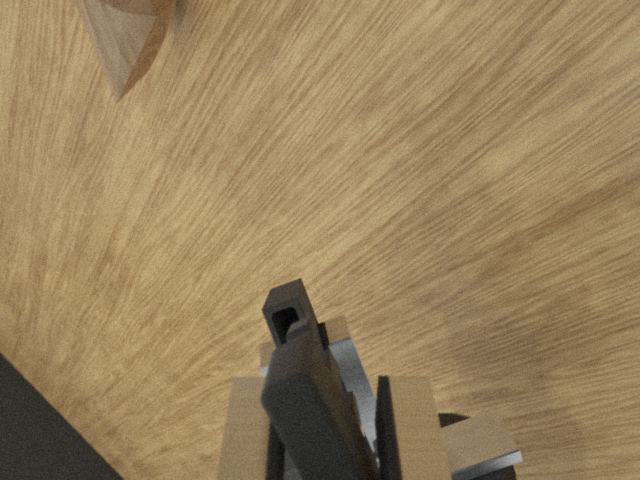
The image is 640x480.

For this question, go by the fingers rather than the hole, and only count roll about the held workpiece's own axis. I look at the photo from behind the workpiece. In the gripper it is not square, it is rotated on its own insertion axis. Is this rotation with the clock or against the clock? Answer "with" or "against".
against
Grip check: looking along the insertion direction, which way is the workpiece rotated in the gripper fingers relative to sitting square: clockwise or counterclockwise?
Counterclockwise
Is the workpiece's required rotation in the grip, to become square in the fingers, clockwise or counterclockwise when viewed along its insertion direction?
Clockwise
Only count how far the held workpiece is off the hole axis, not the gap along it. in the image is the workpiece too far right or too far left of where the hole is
too far right
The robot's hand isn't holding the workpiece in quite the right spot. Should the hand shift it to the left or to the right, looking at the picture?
It should shift it to the left.
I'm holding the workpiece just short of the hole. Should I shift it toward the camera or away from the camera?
I should shift it away from the camera.
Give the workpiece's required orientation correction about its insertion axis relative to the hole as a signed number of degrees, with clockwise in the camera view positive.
7°
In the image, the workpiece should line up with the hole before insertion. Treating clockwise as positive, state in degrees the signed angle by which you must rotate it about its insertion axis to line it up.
+7°
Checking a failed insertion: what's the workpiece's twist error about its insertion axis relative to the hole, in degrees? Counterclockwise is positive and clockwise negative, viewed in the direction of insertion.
7°
